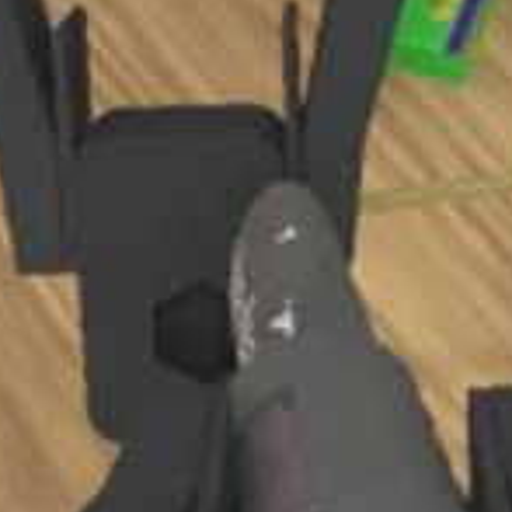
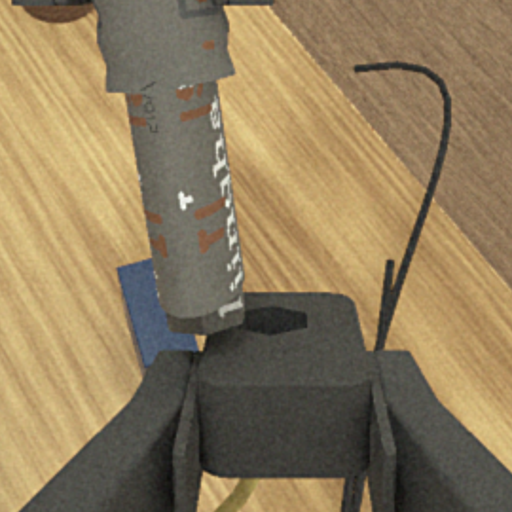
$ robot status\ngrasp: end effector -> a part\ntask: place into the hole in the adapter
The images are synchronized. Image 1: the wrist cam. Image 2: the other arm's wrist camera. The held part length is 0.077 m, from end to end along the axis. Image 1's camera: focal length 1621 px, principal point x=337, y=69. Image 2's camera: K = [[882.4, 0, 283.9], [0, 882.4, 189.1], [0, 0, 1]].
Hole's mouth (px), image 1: x=204, y=332
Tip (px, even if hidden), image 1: x=284, y=285
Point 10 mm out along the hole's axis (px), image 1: x=198, y=365
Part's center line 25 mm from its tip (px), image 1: x=305, y=365
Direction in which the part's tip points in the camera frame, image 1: [-0.13, -0.23, 0.97]
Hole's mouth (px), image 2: x=270, y=319
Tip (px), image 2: x=207, y=320
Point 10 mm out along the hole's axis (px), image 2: x=270, y=266
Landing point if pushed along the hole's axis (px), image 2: x=208, y=334
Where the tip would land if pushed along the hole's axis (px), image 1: x=284, y=278

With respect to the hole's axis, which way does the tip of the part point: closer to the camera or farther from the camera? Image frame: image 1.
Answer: Farther

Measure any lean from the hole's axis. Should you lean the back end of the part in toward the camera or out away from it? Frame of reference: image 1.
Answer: away

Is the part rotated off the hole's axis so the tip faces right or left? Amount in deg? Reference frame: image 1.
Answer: 7° left

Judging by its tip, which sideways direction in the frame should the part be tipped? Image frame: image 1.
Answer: Right

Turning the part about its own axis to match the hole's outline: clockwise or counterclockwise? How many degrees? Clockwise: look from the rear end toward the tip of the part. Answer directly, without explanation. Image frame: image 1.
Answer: 0°

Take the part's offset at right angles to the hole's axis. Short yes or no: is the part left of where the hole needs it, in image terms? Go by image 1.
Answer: No

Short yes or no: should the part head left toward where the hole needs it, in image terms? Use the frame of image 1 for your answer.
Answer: Yes

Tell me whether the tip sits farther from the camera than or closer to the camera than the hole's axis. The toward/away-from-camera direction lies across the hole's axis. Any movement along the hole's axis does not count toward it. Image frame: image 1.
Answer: Closer

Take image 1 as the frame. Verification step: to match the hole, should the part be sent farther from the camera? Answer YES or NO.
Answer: YES

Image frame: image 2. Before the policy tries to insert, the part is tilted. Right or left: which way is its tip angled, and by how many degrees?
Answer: Right, 7 degrees
